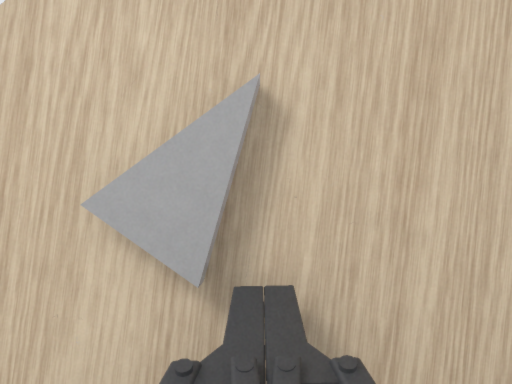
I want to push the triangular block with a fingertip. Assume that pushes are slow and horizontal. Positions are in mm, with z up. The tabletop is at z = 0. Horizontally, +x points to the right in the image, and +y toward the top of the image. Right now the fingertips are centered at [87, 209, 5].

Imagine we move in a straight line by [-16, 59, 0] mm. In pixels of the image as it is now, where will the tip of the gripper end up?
[215, 125]

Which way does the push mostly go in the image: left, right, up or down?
up

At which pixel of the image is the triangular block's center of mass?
[182, 189]

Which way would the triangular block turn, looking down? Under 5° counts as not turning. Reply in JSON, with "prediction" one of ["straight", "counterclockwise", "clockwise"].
{"prediction": "counterclockwise"}

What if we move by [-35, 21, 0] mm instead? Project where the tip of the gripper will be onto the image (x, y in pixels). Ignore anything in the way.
[157, 241]
